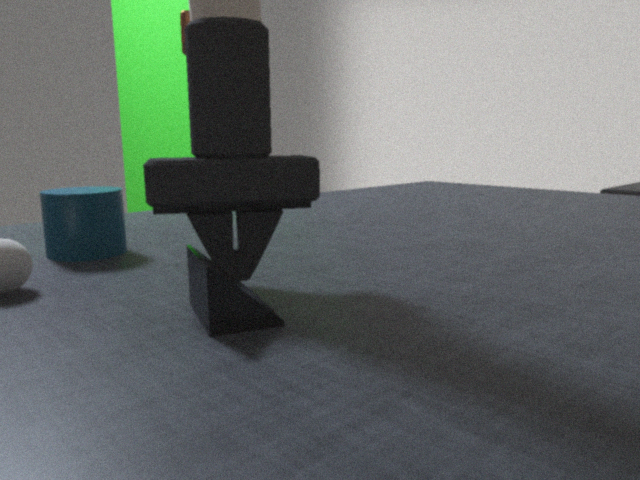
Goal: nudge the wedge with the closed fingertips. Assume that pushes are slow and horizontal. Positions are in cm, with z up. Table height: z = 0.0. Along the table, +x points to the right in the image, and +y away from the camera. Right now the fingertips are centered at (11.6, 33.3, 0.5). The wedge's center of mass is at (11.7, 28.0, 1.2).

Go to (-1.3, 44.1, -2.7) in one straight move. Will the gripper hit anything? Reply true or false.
true
